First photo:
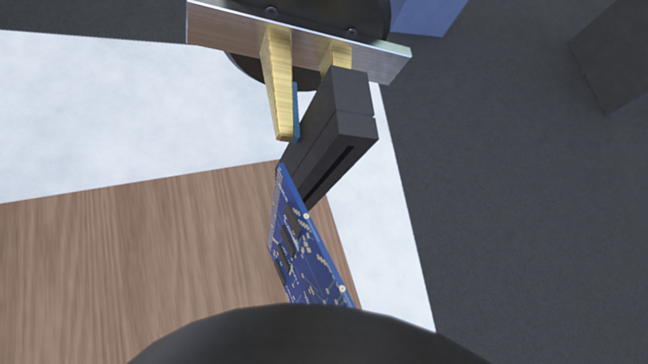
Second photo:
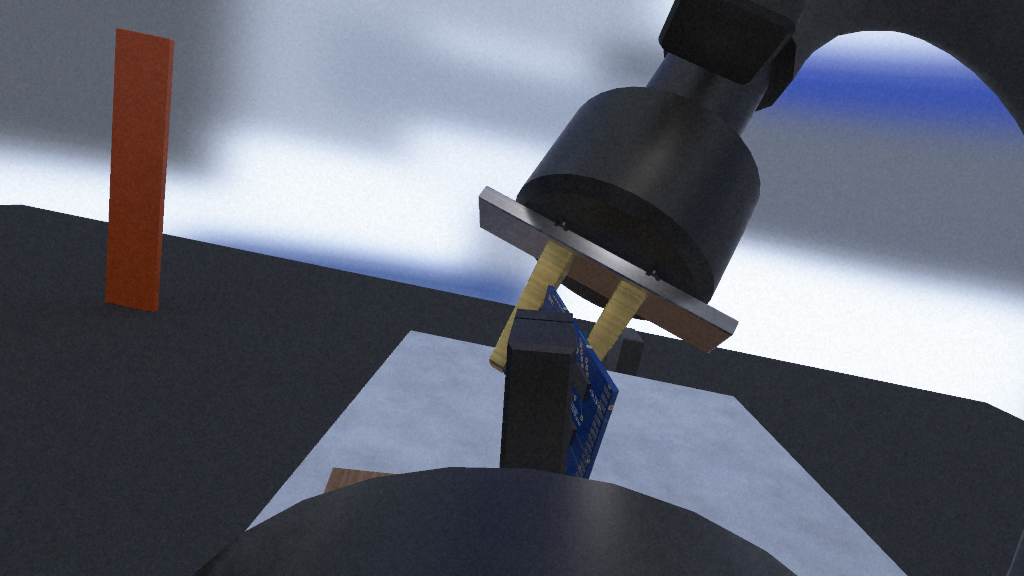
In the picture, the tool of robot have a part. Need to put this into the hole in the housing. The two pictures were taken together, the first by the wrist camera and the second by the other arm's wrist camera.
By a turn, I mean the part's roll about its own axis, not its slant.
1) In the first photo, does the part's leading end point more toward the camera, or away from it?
Away
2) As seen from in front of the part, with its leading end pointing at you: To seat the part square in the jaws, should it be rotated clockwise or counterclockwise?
Clockwise
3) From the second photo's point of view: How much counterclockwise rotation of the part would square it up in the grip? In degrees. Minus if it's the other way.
-14
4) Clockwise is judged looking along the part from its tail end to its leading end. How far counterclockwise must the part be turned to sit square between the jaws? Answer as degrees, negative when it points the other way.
+14
